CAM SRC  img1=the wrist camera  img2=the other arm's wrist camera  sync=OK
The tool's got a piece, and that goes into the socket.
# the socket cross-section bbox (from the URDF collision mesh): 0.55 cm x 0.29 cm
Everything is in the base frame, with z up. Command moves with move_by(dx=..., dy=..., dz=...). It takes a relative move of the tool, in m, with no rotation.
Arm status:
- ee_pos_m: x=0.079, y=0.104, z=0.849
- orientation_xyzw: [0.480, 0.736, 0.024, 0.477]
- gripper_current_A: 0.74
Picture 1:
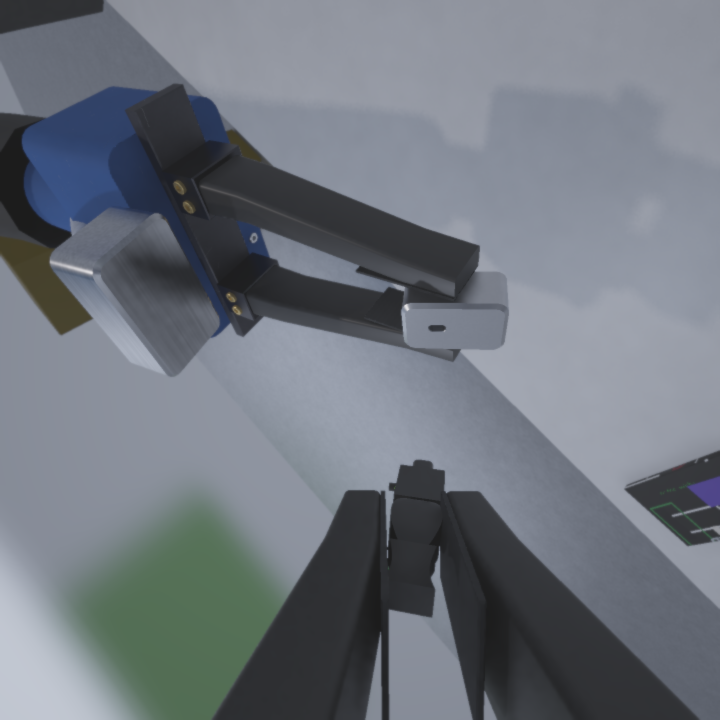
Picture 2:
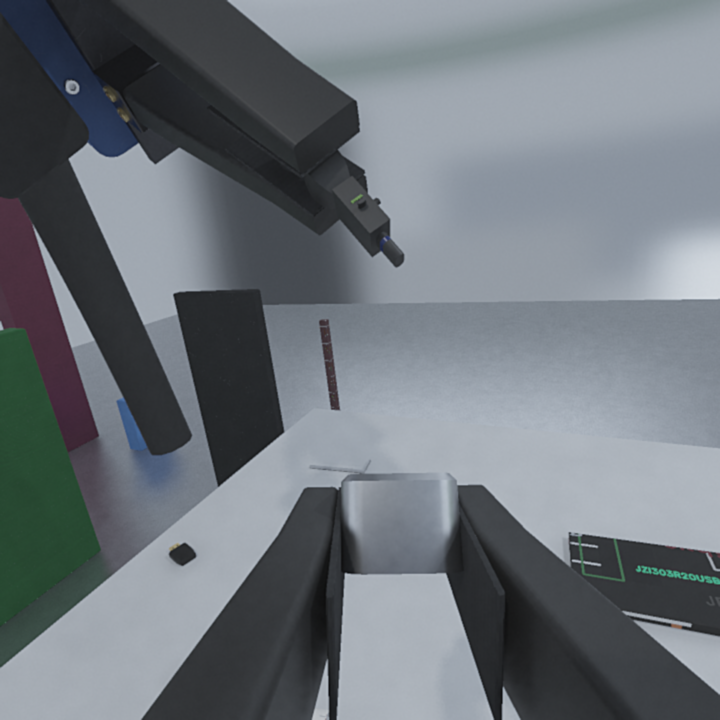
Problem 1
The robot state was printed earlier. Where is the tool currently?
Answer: x=0.079, y=0.104, z=0.849
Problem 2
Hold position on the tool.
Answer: move_by(dx=0.000, dy=0.000, dz=0.000)
